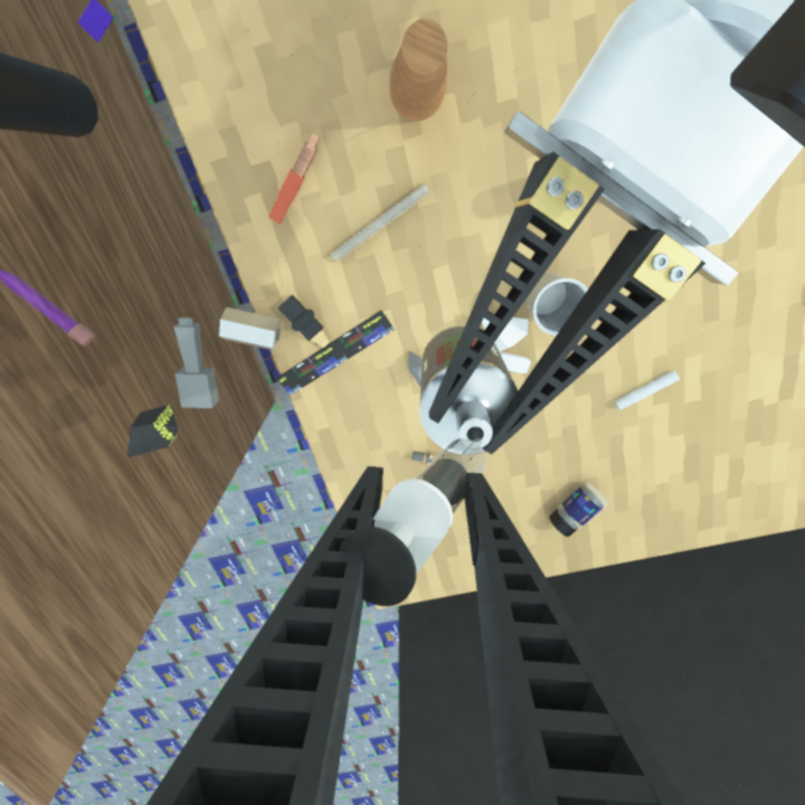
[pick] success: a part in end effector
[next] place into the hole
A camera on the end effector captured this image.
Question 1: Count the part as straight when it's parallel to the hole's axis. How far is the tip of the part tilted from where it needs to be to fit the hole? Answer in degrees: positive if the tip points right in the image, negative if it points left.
+17.1°
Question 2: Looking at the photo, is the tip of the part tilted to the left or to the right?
To the right.
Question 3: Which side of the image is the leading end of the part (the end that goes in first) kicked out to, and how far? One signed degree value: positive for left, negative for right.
-17.1°
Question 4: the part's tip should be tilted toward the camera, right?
yes
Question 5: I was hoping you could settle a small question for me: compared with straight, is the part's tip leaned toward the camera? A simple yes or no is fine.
No
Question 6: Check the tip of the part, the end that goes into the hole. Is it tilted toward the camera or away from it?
Away from it
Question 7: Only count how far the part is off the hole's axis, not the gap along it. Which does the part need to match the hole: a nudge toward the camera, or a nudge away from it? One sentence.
It needs a nudge away from the camera.
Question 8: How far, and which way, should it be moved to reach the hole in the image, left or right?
0.7 mm left
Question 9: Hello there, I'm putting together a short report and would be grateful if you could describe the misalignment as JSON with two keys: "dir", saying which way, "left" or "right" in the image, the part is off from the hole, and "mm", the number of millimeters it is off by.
{"dir": "right", "mm": 0.7}
